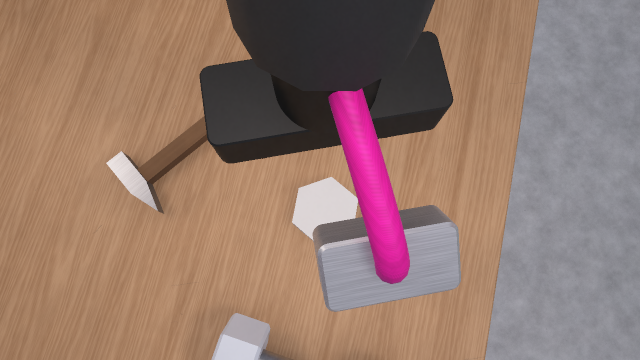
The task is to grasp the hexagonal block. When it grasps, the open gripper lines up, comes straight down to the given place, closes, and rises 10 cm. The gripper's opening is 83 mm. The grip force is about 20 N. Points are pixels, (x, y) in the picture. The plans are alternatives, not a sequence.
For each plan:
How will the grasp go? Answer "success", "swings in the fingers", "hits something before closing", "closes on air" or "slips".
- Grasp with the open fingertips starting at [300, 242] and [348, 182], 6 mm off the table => success
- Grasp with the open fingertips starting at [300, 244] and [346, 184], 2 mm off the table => success
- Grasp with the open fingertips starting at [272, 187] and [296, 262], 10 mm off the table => closes on air
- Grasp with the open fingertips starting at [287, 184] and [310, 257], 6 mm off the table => slips
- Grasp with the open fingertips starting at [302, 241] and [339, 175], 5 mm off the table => success
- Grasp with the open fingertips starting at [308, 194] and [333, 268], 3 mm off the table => hits something before closing
